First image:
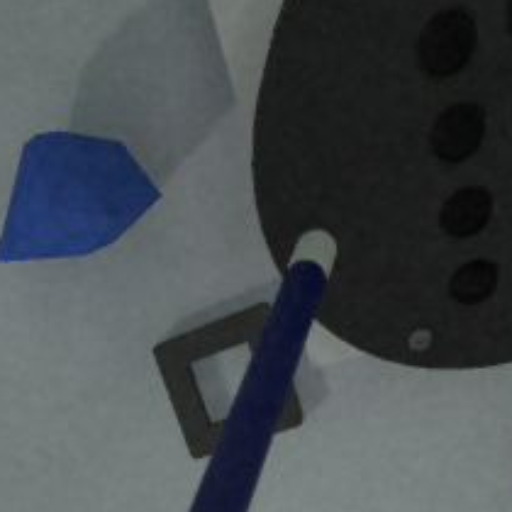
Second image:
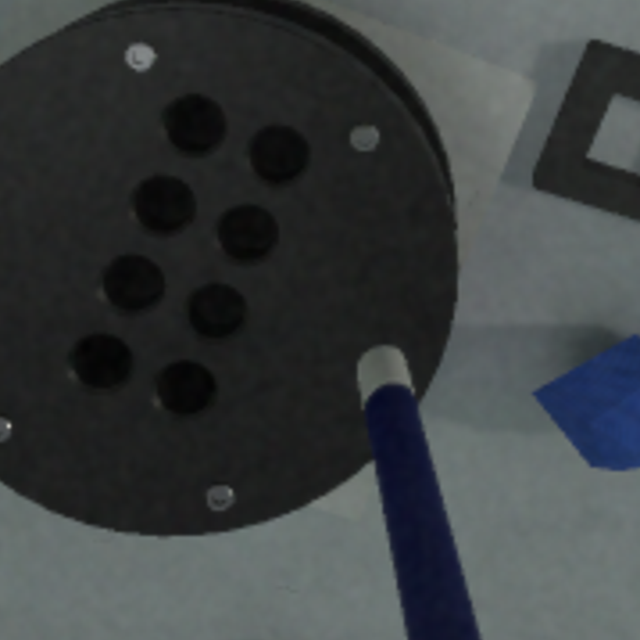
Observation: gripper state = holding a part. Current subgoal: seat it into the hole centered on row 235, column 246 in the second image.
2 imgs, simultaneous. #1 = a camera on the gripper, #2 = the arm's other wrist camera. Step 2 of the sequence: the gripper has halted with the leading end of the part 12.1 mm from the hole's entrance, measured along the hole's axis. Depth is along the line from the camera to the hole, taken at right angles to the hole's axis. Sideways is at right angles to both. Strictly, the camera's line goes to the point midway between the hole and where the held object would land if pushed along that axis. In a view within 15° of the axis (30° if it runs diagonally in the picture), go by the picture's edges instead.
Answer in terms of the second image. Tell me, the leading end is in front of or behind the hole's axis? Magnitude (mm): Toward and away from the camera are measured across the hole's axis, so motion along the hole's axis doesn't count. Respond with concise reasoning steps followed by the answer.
The second image: leading end at (380, 365), hole at (246, 235)
The first image: leading end at (317, 248), hole at (467, 215)
Let g be the gap along the axis, d the offset away from the second image's camera, and s the offset to the right in the second image
s ≈ 27.3 mm
In the second image it looks 11.1 mm out along the axis: 0.39 g + 0.91 d - 0.16 s = 11.1
In the first image it looks -7.1 mm out along the axis: 0.38 g - 0.93 d - 0.03 s = -7.1
Solving: g = 12.2 mm, d = 11.8 mm
Final answer: 11.8 mm behind
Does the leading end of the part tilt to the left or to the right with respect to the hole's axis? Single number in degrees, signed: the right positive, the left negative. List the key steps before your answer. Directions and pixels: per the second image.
Leading end at (380, 365)
50 mm back along its center line: (429, 574)
If it were straight, that would be at (359, 567)
The difference has a component of 70.5 px to the right
At about 8.12 px/mm, that's 70.5 / 8.12 = 8.7 mm
Its tail end leans asin(8.7 / 50) = 10° that way, so its leading end points to the left
Final answer: -10
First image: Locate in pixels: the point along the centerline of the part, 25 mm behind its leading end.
(292, 315)
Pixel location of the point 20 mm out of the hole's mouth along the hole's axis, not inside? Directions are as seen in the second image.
(223, 283)
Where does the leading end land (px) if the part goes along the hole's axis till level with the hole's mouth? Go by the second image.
(384, 331)
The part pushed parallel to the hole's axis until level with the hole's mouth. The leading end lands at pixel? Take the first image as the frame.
(318, 224)
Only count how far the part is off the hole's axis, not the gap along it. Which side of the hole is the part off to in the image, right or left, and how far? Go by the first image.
Left, 29.0 mm
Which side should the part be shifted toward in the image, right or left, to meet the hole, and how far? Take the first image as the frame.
Right, 29.0 mm
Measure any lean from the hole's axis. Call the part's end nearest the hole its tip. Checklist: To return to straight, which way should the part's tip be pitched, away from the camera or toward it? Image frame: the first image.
The tip should be pitched 2° away from the camera.
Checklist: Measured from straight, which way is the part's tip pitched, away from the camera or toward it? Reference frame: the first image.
The tip is pitched 2° toward the camera.
